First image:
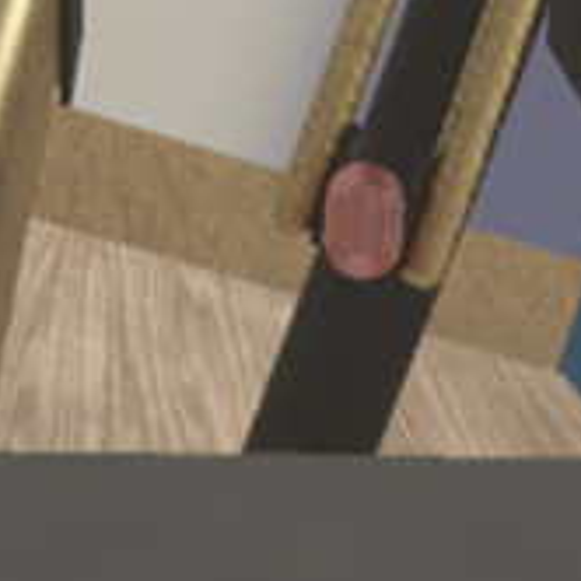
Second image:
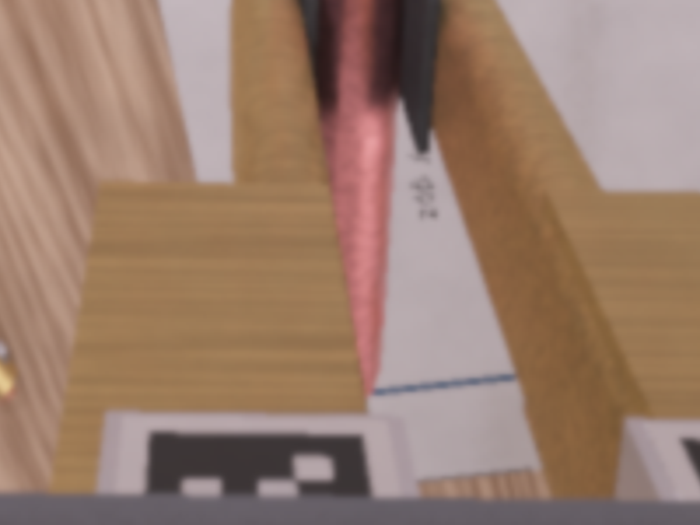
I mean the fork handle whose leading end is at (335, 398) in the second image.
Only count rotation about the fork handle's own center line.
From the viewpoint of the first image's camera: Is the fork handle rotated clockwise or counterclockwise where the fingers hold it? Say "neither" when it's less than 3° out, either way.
Counterclockwise
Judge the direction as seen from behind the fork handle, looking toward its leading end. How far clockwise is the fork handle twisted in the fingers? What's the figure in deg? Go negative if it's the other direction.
17
